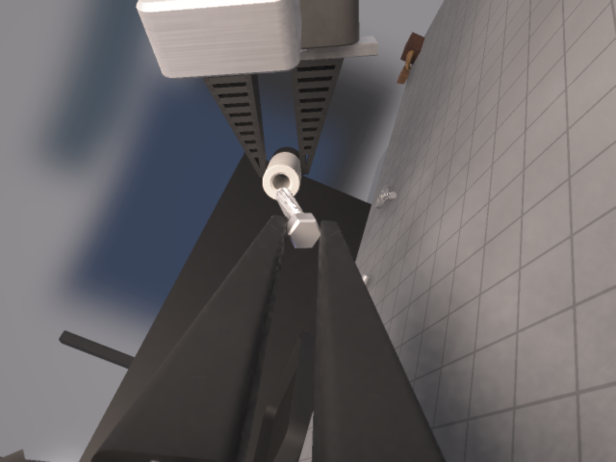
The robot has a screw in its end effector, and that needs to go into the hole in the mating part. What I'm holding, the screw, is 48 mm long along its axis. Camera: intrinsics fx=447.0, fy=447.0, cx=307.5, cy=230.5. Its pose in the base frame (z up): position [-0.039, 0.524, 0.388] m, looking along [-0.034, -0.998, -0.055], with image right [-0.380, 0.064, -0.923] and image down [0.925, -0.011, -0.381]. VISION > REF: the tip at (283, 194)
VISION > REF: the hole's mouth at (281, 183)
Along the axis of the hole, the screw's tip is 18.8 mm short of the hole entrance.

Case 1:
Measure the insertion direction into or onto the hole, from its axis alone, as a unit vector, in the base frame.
[-0.41, -0.91, 0.07]

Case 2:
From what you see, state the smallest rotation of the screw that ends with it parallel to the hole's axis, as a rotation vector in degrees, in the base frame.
[14, -6, -4]

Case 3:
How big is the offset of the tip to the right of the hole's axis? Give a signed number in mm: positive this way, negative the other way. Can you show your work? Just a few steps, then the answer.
Tip at (283, 194), hole at (281, 183)
Gap along the axis ≈ 18.8 mm
Pushed straight in, it lands at (286, 183)
Its miss has a component of 5.0 px to the right
Scale that way ≈ 1.89 px/mm
Offset = 5.0 / 1.89 = 2.6 mm
Final answer: 2.6

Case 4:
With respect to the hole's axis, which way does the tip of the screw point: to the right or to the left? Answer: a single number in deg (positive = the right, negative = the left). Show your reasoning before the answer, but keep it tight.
Tip at (283, 194)
30 mm back along its center line: (296, 218)
If it were straight, that would be at (277, 217)
The difference has a component of 18.4 px to the right
At about 2.32 px/mm, that's 18.4 / 2.32 = 7.9 mm
Its back end leans asin(7.9 / 30) = 15° that way, so its tip points to the left
Final answer: -15

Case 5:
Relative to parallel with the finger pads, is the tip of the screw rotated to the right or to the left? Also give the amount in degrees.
16° left
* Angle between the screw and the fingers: 16°
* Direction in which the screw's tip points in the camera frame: [-0.24, -0.41, 0.88]
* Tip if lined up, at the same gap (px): (277, 194)
